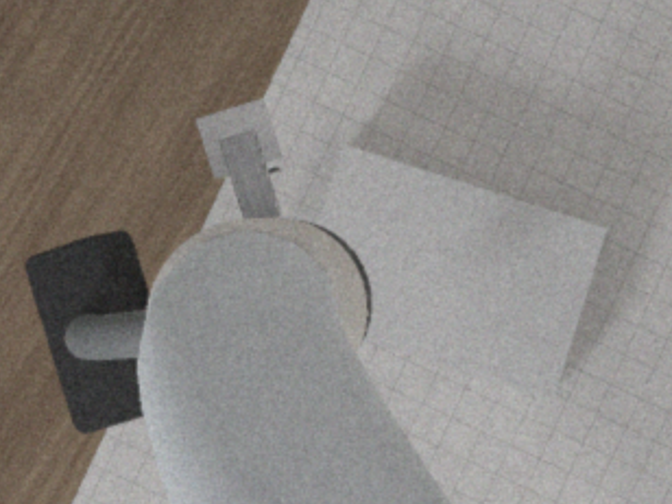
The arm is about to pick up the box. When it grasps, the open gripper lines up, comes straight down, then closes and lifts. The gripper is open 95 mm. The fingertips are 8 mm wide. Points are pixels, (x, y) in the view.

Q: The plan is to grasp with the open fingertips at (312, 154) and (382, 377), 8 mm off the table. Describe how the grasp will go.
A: It slips out as the fingers close.
